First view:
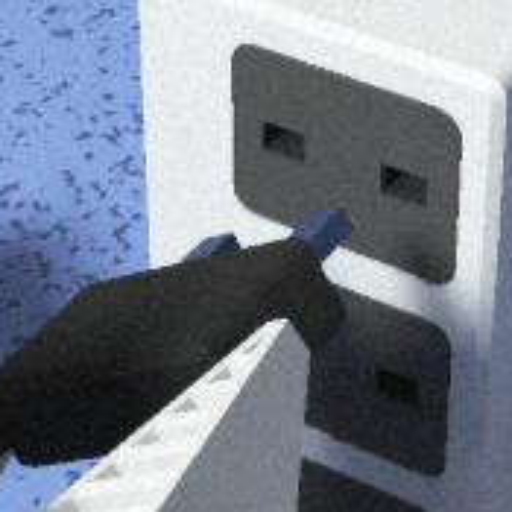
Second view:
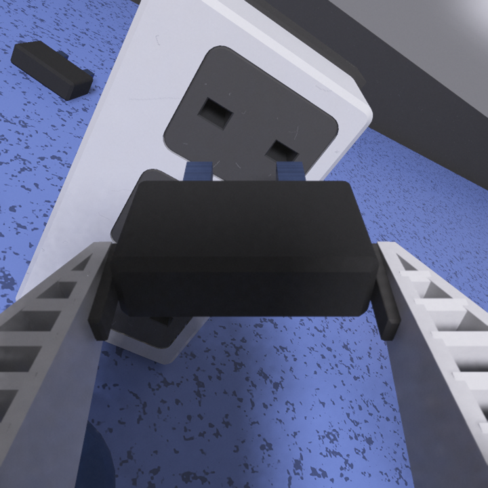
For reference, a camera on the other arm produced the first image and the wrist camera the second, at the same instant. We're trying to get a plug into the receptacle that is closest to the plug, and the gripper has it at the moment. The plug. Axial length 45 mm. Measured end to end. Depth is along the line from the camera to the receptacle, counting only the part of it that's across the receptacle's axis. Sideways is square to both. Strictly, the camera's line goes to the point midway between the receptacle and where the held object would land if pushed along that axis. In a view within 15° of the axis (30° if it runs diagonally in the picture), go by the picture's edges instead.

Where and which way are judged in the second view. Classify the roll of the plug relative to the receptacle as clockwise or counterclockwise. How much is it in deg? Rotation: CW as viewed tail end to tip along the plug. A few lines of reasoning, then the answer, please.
Across its tip, its midline runs from (187,167) to (301,167)
Matched to the receptacle, that would run from (194,139) to (290,193)
So it's rolled about 32° counterclockwise
=> Counterclockwise, 32°
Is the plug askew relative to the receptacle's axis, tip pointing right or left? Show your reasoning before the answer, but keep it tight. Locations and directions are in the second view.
Tip at (244,167)
30 mm back along its center line: (244,242)
If it were straight, that would be at (239,237)
The difference has a component of 5.2 px right
At about 5.13 px/mm, that's 5.2 / 5.13 = 1.0 mm
Its tail end leans asin(1.0 / 30) = 2° that way, so its tip points left
=> Left
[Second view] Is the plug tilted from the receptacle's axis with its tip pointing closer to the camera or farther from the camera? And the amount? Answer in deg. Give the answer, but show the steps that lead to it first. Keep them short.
If it were straight, the plug would be seen about 26° from end-on
It's seen about 29° from end-on
Its tail end leans 29 - 26 = 3° farther from the camera, so its tip points closer to the camera
=> Closer, 3°
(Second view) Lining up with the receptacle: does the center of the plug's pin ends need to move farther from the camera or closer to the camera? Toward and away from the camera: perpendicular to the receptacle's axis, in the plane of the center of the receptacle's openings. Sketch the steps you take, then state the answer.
The second view: tip at (244,167), receptacle at (249,135)
The first view: tip at (278,231), receptacle at (342,165)
Let g be the gap along the axis, d the offset away from the second view's camera, and s the offset to the right in the second view
s ≈ -0.8 mm
In the second view it looks 8.0 mm out along the axis: 0.38 g + 0.93 d + 0.01 s = 8.0
In the first view it looks 13.6 mm out along the axis: 0.72 g + 0.29 d - 0.64 s = 13.6
Solving: g = 17.6 mm, d = 1.4 mm
=> Closer
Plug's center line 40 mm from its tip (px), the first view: (122,395)
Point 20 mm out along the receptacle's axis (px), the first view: (270,231)
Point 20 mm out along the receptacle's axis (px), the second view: (247,167)
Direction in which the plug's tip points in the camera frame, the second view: [0.00, -0.62, 0.78]
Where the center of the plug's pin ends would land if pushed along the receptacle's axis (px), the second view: (246,139)
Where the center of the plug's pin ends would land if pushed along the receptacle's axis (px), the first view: (342,173)
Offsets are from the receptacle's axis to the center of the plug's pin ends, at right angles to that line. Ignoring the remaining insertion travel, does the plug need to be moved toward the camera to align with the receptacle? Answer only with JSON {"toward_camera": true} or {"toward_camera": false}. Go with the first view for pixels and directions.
{"toward_camera": true}
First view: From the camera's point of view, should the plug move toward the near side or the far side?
Toward the near side.
